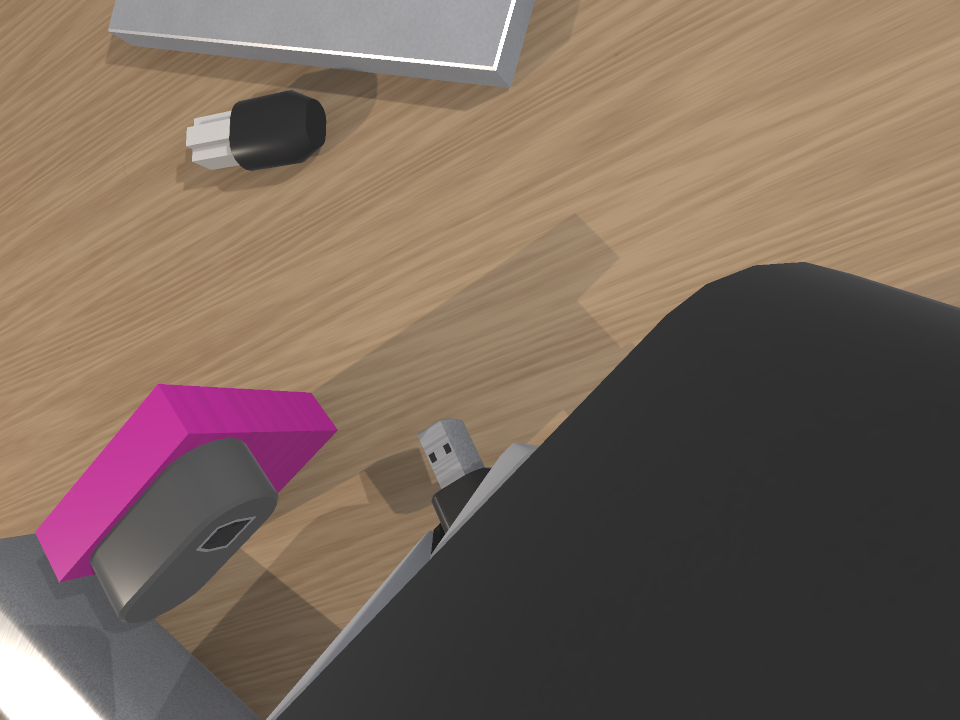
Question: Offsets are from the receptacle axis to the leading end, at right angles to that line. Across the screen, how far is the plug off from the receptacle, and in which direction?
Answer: 44 mm to the right
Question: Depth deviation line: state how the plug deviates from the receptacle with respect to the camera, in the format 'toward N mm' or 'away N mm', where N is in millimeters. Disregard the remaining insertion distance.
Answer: toward 7 mm
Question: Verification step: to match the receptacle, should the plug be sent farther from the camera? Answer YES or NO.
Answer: YES
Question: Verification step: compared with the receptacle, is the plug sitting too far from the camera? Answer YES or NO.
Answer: NO
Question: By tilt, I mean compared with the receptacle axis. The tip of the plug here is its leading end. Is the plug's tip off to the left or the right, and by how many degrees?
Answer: The right, 12°
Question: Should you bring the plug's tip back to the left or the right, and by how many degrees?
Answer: The left, 12°
